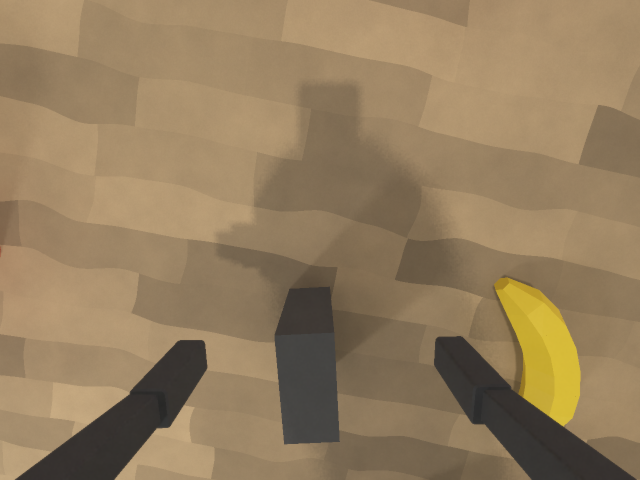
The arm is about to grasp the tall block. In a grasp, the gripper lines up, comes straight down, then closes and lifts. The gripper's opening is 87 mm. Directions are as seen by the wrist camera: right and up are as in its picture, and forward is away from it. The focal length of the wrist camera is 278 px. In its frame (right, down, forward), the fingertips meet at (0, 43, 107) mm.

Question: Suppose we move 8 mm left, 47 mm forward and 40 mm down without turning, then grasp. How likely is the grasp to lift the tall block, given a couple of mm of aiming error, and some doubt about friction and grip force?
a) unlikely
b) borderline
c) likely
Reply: b

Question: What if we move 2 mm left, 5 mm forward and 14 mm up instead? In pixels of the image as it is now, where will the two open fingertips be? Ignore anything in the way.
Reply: (207, 314) and (424, 311)

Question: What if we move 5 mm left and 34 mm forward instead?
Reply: (223, 327) and (395, 324)

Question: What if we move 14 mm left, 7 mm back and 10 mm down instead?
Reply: (160, 389) and (403, 386)

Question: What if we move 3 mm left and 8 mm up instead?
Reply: (200, 333) and (427, 330)

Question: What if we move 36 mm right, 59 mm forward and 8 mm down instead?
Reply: (308, 326) and (454, 324)

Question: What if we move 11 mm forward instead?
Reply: (217, 344) and (423, 341)

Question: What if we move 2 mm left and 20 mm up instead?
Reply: (202, 304) and (429, 300)

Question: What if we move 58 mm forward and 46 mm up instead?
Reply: (246, 236) and (393, 234)
